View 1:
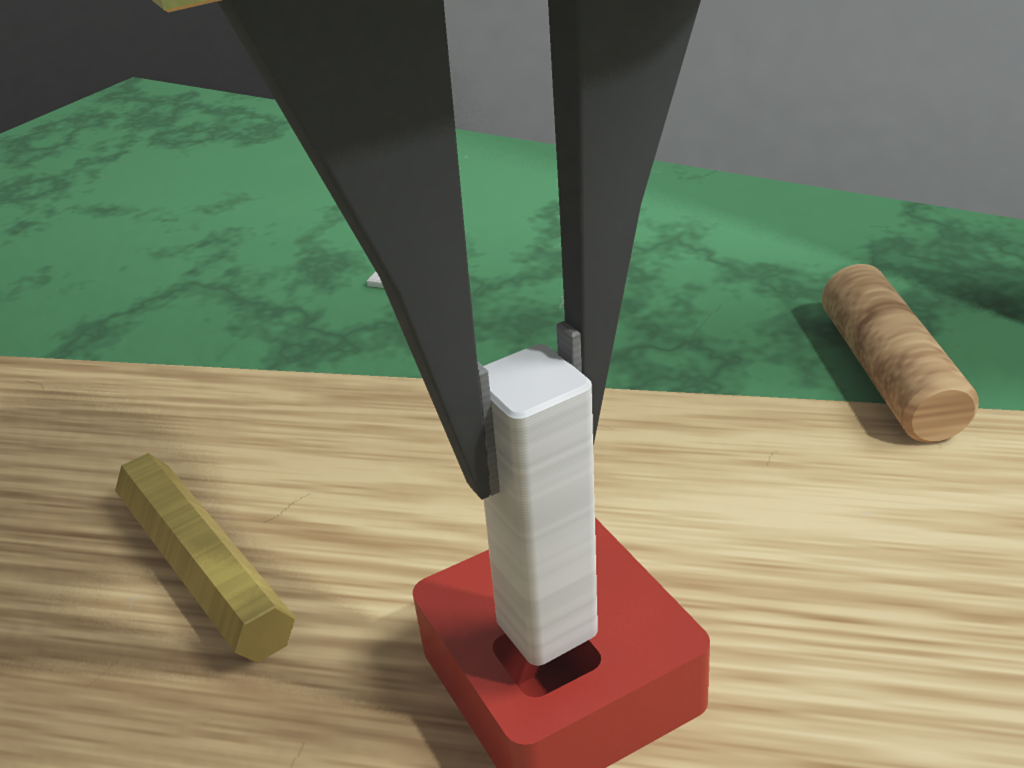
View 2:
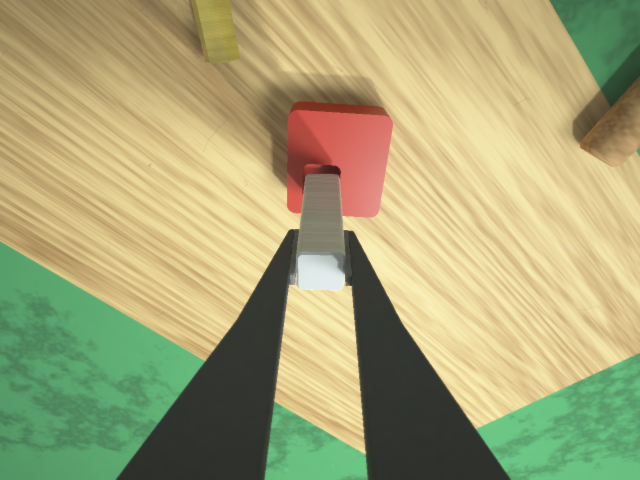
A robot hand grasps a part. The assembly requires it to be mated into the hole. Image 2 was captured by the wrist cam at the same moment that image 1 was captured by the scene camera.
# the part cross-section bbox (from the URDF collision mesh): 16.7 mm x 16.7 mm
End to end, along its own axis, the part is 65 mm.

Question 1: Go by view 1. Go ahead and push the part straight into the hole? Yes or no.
No. Roll the part 2° clockwise, as seen from its tail end. Then push it straight in.

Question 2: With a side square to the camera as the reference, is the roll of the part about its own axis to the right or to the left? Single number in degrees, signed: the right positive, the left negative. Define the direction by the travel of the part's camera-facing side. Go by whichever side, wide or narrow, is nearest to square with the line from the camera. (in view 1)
30
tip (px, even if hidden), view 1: [546, 626]
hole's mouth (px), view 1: [546, 652]
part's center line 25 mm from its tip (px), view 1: [540, 542]
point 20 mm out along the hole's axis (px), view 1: [539, 586]
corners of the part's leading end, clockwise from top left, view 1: [497, 619], [556, 588], [597, 633], [535, 667]
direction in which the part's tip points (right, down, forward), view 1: [0.06, 0.80, 0.60]
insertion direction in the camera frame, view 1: [0.08, 0.82, 0.57]
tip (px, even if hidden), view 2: [322, 189]
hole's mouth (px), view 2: [321, 182]
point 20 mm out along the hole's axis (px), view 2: [320, 199]
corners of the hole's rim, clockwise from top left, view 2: [303, 163], [341, 165], [338, 200], [301, 198]
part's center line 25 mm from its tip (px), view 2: [321, 214]
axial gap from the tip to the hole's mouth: 7.8 mm
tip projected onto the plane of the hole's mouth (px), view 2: [322, 182]
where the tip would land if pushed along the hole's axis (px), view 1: [549, 651]
